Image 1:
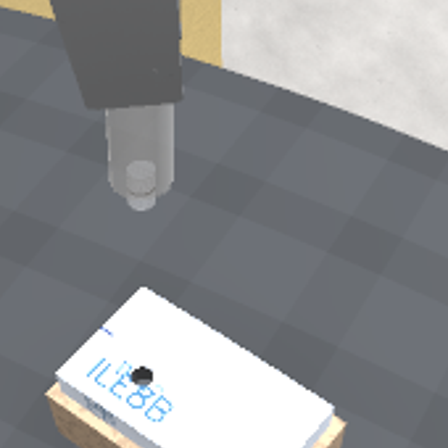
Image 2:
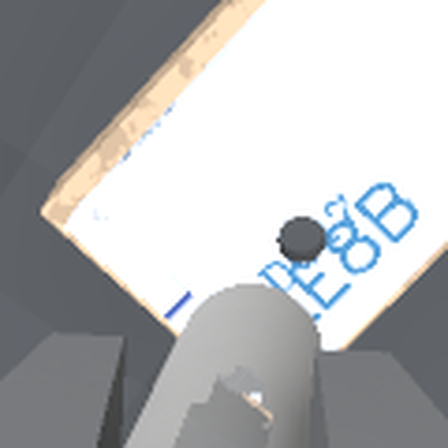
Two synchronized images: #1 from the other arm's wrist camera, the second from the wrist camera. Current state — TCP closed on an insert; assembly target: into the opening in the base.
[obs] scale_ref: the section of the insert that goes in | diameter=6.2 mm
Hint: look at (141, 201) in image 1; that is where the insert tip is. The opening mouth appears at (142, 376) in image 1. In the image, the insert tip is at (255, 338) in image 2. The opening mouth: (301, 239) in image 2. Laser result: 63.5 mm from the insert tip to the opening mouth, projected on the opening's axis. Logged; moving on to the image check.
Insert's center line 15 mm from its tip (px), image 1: (140, 150)
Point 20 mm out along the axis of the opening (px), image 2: (305, 277)
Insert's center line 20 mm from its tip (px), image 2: (239, 390)
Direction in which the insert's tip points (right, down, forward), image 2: [0.15, -0.26, 0.95]
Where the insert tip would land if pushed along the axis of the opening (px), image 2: (257, 201)
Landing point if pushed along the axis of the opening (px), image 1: (160, 357)
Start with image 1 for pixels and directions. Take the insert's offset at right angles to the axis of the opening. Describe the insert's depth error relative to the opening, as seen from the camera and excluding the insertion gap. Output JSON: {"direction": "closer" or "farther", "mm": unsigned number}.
{"direction": "farther", "mm": 5.6}
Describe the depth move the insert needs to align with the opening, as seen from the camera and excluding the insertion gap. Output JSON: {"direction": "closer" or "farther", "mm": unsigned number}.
{"direction": "closer", "mm": 5.6}
